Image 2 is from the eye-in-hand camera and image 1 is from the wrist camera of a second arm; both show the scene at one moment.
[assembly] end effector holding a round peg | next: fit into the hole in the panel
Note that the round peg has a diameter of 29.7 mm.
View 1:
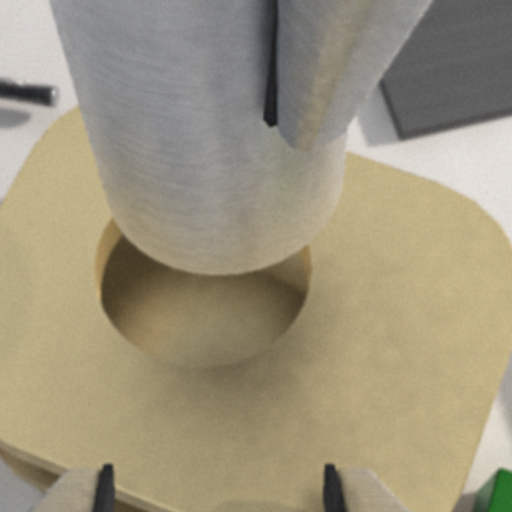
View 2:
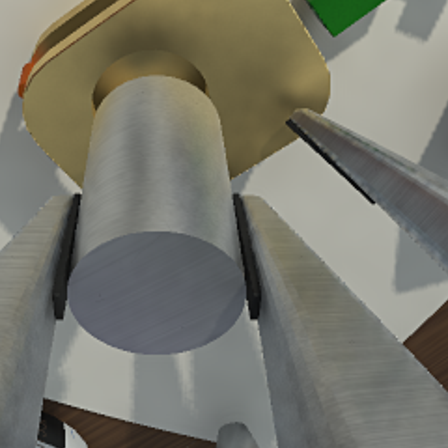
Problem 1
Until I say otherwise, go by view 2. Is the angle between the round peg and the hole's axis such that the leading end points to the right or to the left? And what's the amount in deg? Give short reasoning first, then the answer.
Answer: Leading end at [156, 133]
50 mm back along its center line: [156, 289]
If it were straight, that would be at [181, 287]
The difference has a component of 24.7 px to the left
At about 5.99 px/mm, that's 24.7 / 5.99 = 4.1 mm
Its tail end leans asin(4.1 / 50) = 5° that way, so its leading end points to the right
Answer: 5° right

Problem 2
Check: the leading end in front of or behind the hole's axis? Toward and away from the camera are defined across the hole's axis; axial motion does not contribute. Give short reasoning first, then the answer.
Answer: View 2: leading end at [156, 133], hole at [150, 104]
View 1: leading end at [223, 170], hole at [202, 265]
Let g be the gap along the axis, d the offset away from view 2's camera, and s the offset to the right in view 2
s ≈ 0.3 mm
In view 2 it looks 6.8 mm out along the axis: 0.48 g + 0.88 d = 6.8
In view 1 it looks 11.5 mm out along the axis: 0.46 g - 0.53 d - 0.71 s = 11.5
Solving: g = 21.1 mm, d = -3.8 mm
Answer: In front
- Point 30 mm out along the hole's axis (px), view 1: [195, 144]
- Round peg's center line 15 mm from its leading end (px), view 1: [214, 87]
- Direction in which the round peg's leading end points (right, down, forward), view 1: [0.06, 0.40, 0.91]
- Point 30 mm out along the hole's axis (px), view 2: [161, 168]
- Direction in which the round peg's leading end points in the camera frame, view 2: [0.00, -0.54, 0.84]
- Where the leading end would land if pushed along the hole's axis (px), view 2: [150, 91]
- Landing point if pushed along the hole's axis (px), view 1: [224, 252]
